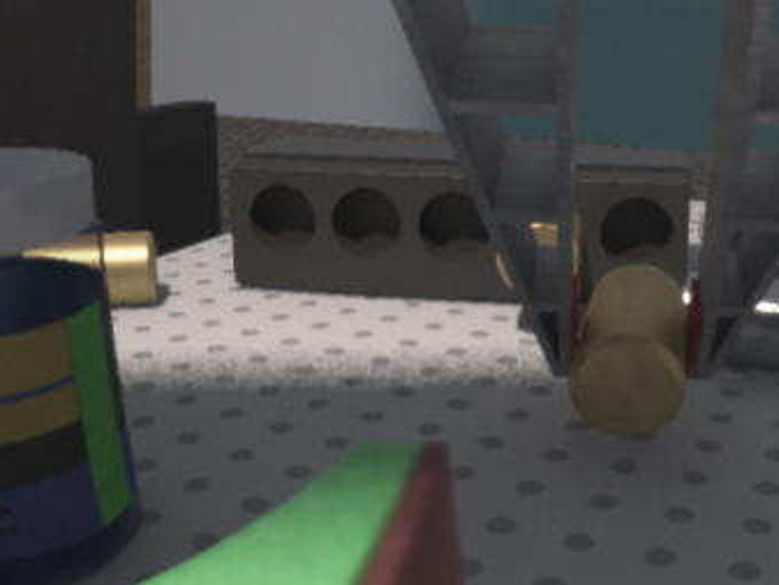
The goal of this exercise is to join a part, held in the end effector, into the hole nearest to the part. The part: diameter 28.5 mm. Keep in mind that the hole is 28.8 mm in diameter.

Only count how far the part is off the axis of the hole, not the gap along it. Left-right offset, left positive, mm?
2.7 mm
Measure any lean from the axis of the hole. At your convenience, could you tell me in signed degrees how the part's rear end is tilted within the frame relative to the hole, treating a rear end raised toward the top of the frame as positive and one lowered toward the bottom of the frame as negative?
-2°
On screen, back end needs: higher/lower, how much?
Higher, 2°
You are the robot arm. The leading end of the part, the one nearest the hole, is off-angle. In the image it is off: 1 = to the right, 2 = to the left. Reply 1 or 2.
1
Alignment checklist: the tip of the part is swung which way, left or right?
right
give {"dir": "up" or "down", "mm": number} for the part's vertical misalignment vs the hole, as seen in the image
{"dir": "down", "mm": 1.7}
